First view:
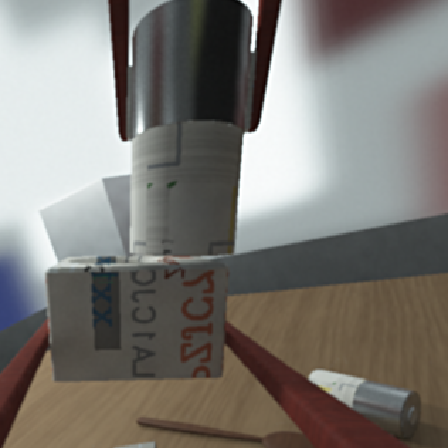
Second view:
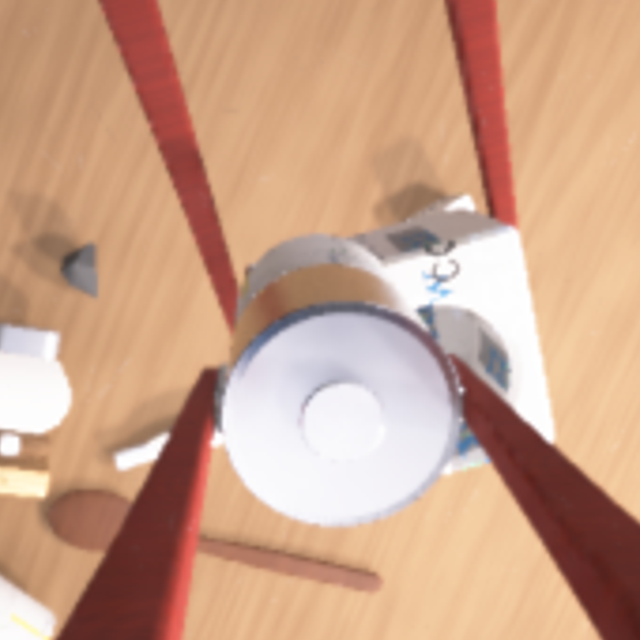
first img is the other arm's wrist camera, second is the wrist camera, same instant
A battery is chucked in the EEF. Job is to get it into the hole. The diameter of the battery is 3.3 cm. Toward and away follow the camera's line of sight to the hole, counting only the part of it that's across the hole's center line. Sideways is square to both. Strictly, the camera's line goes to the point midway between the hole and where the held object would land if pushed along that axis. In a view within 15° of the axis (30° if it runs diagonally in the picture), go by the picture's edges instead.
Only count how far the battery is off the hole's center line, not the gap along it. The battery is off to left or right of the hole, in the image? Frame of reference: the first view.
Right
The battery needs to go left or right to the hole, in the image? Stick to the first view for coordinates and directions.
Left
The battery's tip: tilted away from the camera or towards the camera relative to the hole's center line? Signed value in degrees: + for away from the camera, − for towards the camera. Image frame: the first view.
0
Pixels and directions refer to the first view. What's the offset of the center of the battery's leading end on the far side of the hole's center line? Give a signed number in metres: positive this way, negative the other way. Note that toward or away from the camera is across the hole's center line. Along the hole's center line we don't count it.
-0.0199
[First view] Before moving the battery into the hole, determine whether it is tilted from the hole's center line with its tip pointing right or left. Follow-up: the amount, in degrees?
left, 1 degree
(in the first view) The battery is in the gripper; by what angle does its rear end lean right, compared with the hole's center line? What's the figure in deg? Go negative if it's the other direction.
1
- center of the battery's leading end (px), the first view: (180, 253)
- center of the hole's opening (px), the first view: (114, 259)
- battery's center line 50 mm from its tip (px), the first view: (188, 79)
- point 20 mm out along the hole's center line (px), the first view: (113, 207)
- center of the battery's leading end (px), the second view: (316, 313)
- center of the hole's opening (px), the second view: (436, 381)
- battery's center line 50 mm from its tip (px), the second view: (335, 393)
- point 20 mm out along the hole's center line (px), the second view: (458, 413)
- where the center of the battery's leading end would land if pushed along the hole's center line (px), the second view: (315, 310)
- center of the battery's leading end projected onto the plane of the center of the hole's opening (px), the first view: (180, 262)
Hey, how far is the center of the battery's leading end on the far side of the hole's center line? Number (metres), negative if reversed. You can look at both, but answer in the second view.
-0.0268
